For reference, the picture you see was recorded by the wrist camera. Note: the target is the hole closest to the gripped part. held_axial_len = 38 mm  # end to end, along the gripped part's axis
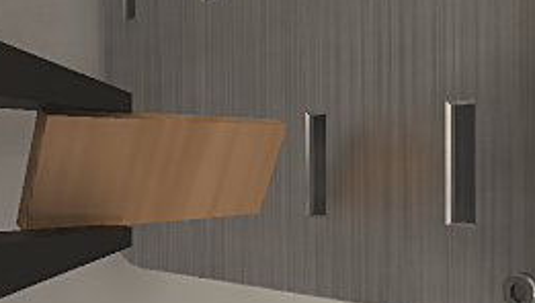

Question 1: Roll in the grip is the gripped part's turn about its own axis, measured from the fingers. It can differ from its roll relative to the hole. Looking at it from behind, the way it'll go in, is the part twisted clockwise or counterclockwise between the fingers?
clockwise
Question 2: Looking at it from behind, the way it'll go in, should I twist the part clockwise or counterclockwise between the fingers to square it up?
counterclockwise
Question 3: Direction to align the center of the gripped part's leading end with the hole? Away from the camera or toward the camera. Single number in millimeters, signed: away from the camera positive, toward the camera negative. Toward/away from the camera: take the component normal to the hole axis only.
-1.9
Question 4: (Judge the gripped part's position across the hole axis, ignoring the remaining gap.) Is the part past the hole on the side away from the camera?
Yes
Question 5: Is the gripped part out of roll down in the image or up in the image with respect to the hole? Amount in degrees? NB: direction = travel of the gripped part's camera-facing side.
down, 26°
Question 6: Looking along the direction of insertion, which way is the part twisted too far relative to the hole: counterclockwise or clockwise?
clockwise
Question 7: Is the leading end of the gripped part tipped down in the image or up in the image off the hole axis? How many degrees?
up, 1°
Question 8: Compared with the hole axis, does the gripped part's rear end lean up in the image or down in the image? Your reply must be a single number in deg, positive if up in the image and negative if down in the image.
-1
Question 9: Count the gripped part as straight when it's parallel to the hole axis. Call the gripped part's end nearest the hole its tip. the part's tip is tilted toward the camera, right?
yes
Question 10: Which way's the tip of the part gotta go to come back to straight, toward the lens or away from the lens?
Away
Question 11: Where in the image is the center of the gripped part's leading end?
(268, 167)
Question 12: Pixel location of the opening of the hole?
(315, 164)
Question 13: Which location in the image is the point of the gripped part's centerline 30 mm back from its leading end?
(91, 170)
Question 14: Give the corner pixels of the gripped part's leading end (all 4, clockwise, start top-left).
(278, 119), (287, 125), (259, 213), (251, 206)
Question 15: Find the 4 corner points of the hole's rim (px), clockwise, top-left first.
(307, 114), (323, 113), (324, 215), (307, 214)
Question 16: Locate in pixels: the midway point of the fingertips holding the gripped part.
(113, 169)
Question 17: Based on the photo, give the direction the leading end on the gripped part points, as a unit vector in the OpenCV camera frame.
[0.65, -0.02, 0.76]
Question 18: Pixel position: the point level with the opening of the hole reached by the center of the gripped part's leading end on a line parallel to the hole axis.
(307, 166)
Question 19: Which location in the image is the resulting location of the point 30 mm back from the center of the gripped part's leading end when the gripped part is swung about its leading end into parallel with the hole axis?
(96, 167)
